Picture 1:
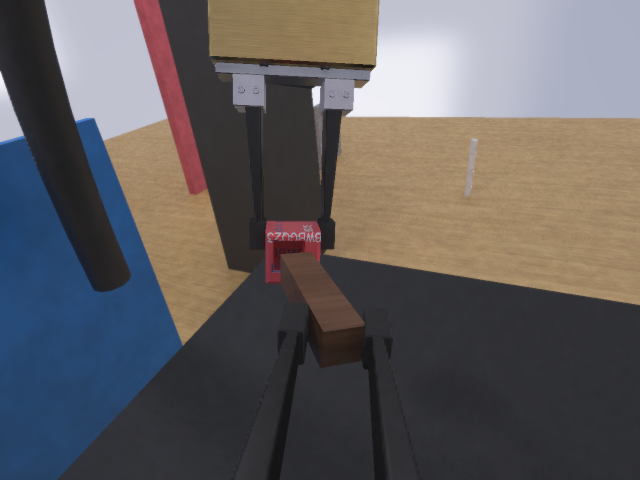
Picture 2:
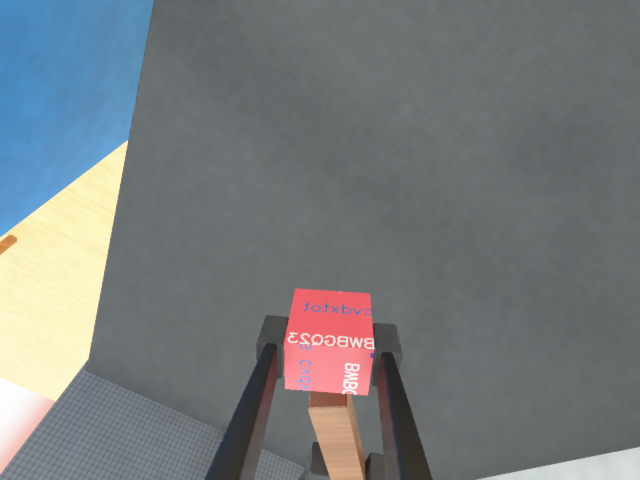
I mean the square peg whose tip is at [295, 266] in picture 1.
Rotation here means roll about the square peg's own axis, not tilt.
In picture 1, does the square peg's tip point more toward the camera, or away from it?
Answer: Away
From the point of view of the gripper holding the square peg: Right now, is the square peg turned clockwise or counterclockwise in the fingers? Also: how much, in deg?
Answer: 1° clockwise
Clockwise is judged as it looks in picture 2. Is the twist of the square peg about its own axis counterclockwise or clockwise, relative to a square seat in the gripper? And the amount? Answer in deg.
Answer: 1° counterclockwise
